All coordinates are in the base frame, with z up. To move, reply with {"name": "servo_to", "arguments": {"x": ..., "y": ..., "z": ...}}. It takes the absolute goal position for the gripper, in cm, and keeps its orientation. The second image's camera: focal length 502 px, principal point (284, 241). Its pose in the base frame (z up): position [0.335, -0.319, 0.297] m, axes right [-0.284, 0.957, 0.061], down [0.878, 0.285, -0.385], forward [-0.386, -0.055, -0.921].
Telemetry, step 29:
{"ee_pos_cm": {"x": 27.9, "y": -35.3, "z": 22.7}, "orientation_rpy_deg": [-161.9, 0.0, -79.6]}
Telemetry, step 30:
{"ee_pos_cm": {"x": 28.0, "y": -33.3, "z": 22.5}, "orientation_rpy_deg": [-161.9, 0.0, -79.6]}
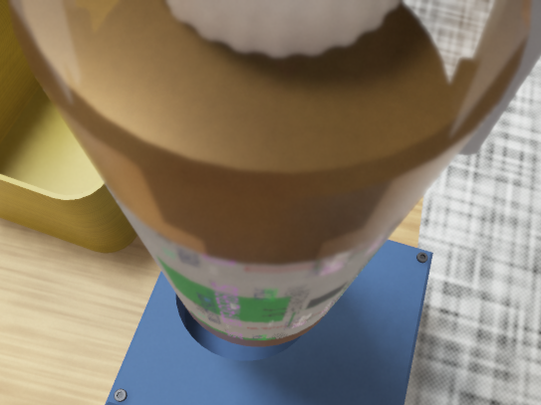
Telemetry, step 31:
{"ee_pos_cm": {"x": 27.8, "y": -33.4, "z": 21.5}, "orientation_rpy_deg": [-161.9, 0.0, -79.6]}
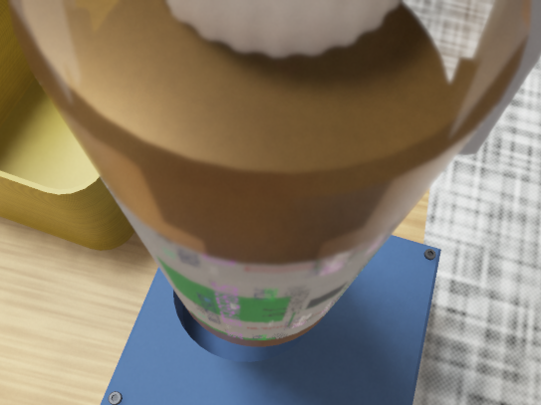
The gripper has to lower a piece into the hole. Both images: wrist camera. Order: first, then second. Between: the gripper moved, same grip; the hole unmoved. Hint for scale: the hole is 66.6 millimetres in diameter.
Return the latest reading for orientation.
[-161.9, 0.0, -79.6]
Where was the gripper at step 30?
{"x": 28.0, "y": -33.3, "z": 22.5}
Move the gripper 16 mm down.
{"name": "servo_to", "arguments": {"x": 27.8, "y": -33.4, "z": 19.9}}
